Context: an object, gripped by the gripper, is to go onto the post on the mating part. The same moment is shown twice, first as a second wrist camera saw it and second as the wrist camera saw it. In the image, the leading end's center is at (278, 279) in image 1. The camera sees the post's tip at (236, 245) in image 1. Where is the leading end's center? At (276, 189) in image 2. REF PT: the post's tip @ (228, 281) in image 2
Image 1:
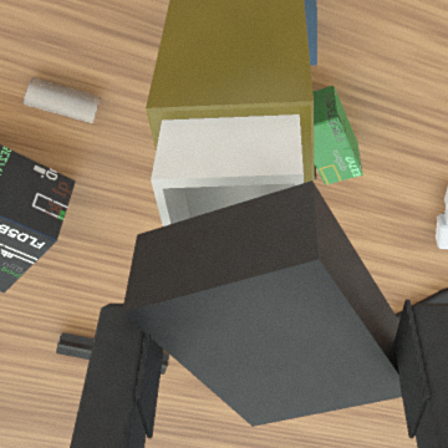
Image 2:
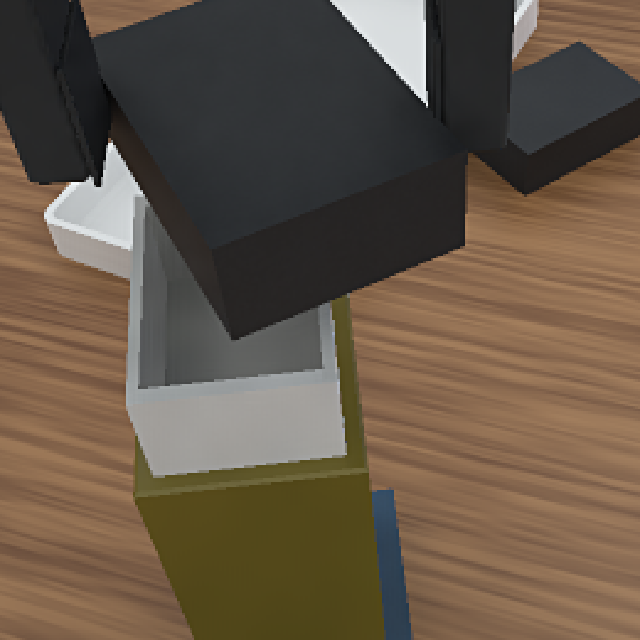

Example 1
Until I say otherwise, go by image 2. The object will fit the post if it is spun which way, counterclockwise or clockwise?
clockwise
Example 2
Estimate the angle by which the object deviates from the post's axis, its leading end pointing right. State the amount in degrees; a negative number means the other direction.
0
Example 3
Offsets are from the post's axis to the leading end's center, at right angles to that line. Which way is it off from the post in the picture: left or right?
Right
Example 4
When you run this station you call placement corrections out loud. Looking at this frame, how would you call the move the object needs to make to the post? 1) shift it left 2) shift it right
1
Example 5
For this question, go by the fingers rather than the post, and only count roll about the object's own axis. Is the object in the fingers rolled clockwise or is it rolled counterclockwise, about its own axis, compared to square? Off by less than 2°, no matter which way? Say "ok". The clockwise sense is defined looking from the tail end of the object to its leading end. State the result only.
counterclockwise
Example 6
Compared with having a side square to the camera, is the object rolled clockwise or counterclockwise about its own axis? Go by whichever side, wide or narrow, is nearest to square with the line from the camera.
counterclockwise
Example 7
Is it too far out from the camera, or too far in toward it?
Too far out from the camera, 4 mm.
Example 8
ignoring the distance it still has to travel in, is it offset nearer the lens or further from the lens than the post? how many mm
further from the lens, 4 mm
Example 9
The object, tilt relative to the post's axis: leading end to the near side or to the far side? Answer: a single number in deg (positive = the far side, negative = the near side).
0
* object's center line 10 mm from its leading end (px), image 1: (279, 328)
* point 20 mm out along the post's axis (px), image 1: (232, 335)
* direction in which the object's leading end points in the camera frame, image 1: [0.00, -0.64, 0.77]
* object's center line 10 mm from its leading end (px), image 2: (266, 127)
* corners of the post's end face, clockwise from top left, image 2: (134, 196), (316, 176), (337, 381), (125, 405)
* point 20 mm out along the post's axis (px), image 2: (202, 168)
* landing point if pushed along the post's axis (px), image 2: (286, 252)
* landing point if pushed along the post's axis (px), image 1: (277, 230)
